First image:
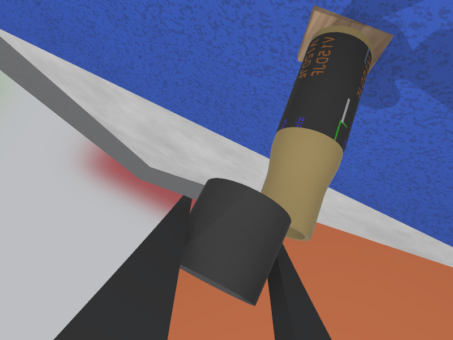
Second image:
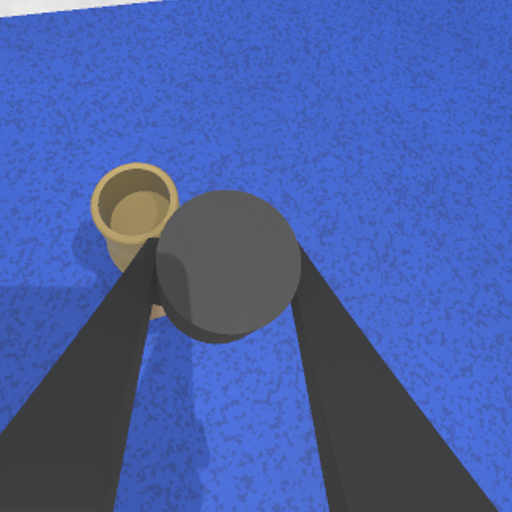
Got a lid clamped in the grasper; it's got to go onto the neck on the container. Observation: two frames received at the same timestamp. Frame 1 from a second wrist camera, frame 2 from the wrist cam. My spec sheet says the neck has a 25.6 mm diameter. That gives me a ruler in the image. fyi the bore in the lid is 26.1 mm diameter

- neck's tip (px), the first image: x=280, y=229
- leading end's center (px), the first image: x=248, y=202
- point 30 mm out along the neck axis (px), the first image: x=255, y=302
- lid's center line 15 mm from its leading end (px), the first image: x=228, y=243
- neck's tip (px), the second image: x=134, y=201
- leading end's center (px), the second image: x=216, y=282
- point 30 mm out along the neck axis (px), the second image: x=113, y=154
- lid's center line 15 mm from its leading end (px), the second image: x=222, y=270
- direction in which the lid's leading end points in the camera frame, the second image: [-0.10, 0.40, 0.91]
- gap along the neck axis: 1.7 mm
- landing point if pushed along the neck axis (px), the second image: x=216, y=283
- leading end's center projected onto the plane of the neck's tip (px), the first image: x=249, y=198

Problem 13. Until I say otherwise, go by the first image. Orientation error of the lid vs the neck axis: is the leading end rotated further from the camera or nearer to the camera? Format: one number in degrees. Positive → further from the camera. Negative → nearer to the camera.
3

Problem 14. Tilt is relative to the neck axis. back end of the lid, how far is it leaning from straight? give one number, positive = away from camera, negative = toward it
-3°

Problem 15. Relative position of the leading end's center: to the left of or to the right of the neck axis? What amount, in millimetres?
14.3 mm left

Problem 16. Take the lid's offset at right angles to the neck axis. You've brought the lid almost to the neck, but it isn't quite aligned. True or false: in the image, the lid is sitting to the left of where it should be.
True

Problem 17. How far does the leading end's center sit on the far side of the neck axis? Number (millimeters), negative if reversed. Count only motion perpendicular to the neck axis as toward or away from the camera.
-30.6

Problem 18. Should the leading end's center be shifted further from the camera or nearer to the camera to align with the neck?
further

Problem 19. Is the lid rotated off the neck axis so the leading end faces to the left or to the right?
right

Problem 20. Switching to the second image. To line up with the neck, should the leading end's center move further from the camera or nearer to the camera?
further

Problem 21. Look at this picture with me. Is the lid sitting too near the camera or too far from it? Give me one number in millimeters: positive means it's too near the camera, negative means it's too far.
+30.1 mm
